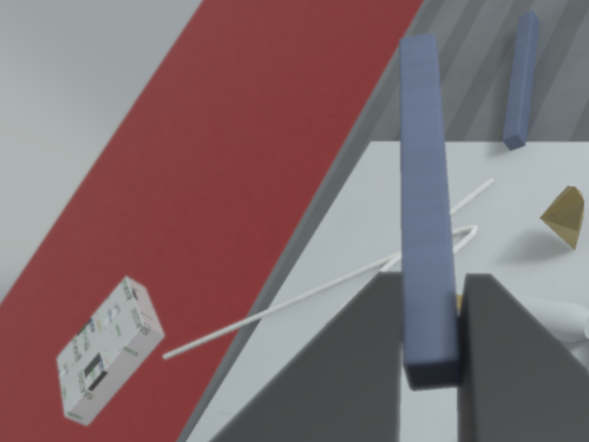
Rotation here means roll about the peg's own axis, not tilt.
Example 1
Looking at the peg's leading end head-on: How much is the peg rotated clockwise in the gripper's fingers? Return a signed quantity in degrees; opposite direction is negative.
10
